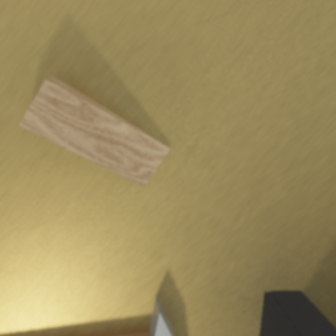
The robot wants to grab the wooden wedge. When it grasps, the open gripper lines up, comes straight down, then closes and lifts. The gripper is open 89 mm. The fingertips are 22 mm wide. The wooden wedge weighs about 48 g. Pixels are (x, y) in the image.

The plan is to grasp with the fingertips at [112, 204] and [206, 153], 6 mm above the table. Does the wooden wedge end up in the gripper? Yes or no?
No
